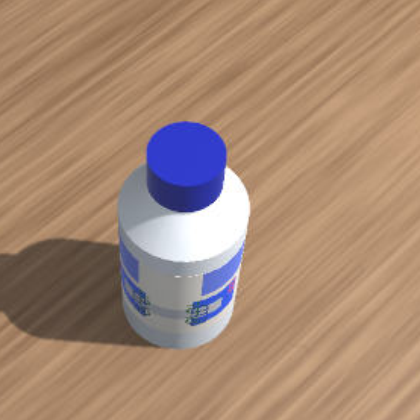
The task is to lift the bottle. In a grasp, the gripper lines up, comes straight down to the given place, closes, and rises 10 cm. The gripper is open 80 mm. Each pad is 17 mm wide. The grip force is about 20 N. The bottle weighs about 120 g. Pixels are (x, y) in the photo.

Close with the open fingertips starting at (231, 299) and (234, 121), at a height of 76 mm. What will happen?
It slips out of the fingers as they lift.
